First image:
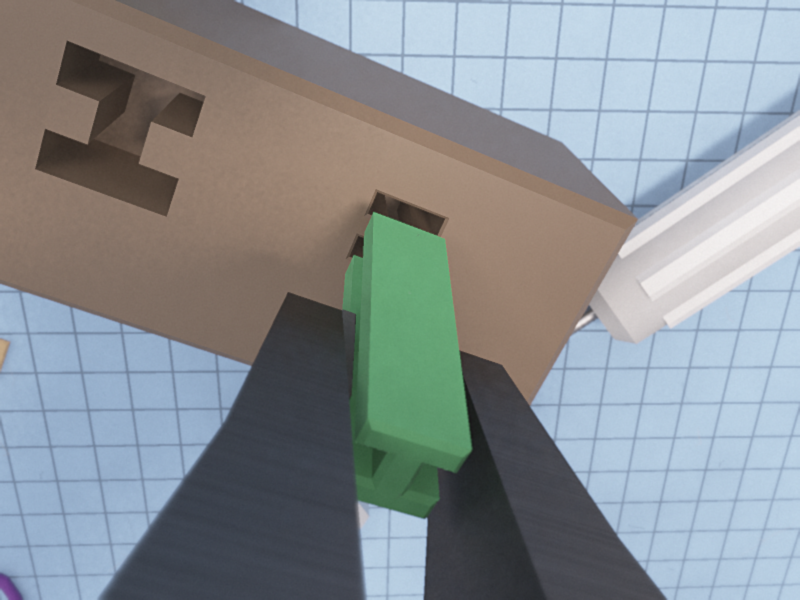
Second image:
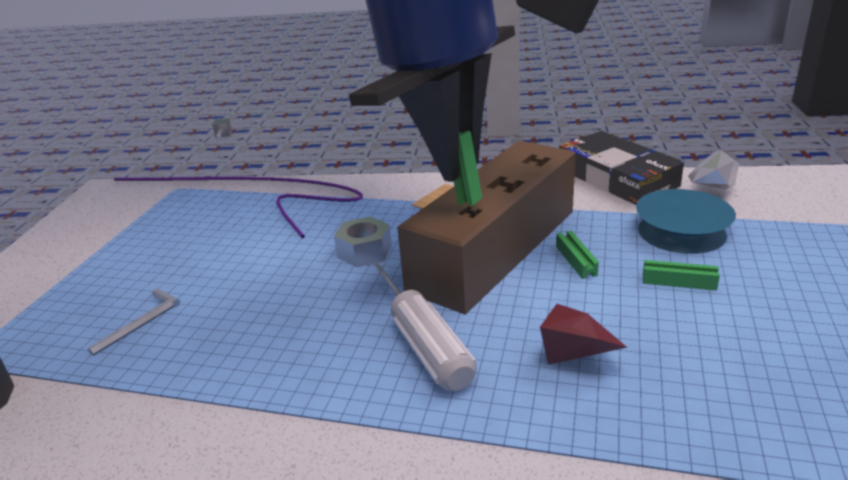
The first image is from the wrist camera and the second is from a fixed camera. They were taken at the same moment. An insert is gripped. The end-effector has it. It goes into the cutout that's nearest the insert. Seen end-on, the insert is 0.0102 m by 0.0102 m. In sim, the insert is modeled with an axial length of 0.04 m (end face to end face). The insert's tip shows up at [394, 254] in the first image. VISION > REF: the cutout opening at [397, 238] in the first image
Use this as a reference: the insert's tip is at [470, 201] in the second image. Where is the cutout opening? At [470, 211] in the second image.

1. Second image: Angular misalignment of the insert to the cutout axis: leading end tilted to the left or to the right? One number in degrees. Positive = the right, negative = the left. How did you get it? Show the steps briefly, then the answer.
Leading end at [470, 201]
30 mm back along its center line: [460, 152]
If it were straight, that would be at [468, 152]
The difference has a component of 7.3 px to the left
At about 1.84 px/mm, that's 7.3 / 1.84 = 4.0 mm
Its rear end leans asin(4.0 / 30) = 8° that way, so its leading end points to the right
Final answer: 8
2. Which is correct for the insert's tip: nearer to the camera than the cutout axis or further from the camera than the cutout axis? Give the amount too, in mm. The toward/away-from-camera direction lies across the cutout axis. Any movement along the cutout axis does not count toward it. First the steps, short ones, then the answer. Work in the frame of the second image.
The second image: leading end at [470, 201], cutout at [470, 211]
The first image: leading end at [394, 254], cutout at [397, 238]
Let g be the gap along the axis, d the offset away from the second image's camera, and s the offset to the right in the second image
s ≈ 0.3 mm
In the second image it looks 5.6 mm out along the axis: 0.88 g + 0.48 d = 5.6
In the first image it looks -0.7 mm across the axis (right is positive): -1.0 d - 0.03 s = -0.7
Solving: g = 6.0 mm, d = 0.7 mm
Final answer: 0.7 mm further
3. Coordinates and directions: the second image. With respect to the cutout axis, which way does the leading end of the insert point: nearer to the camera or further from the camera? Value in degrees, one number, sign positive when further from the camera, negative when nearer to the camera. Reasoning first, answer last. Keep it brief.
Leading end at [470, 201]
30 mm back along its center line: [460, 152]
If it were straight, that would be at [468, 152]
The difference has a component of 1.6 px further from the camera
At about 0.74 px/mm, that's 1.6 / 0.74 = 2.2 mm
Its rear end leans asin(2.2 / 30) = 4° that way, so its leading end points nearer to the camera
Final answer: -4
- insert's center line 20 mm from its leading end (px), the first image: [395, 343]
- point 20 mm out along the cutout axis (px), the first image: [407, 299]
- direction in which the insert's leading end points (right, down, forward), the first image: [-0.01, -0.56, 0.83]
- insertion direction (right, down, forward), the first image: [-0.06, -0.43, 0.90]
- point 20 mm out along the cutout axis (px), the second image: [468, 180]
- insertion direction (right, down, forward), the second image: [0.07, 0.86, 0.51]
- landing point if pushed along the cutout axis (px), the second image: [470, 211]
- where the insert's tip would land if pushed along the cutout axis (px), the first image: [392, 238]
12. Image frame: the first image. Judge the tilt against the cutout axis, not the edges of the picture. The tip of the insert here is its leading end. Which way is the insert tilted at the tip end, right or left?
Right
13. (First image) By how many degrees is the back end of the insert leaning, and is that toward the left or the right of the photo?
4°, toward the left.
